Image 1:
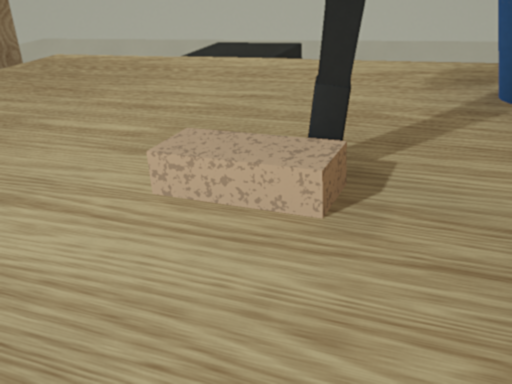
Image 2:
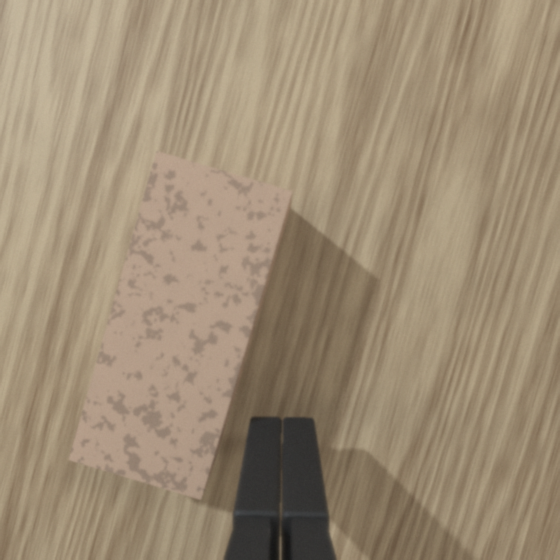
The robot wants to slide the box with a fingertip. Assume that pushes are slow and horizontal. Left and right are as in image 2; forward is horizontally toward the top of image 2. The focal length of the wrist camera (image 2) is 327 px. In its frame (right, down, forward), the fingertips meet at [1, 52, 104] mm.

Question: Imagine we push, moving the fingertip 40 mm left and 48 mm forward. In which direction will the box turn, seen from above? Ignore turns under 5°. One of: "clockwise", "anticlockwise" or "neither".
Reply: clockwise
